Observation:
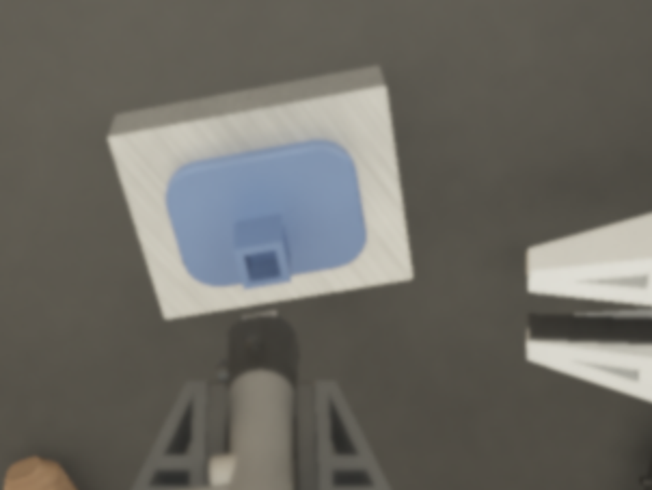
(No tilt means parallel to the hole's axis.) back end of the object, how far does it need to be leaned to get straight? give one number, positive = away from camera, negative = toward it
+8°

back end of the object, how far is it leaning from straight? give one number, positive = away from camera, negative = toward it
-8°

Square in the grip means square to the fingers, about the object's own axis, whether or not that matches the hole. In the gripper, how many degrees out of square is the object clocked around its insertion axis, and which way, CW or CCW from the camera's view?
11° CCW

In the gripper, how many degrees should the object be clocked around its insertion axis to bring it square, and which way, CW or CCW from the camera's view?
11° CW

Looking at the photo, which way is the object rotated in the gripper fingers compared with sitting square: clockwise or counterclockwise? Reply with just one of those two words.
counterclockwise
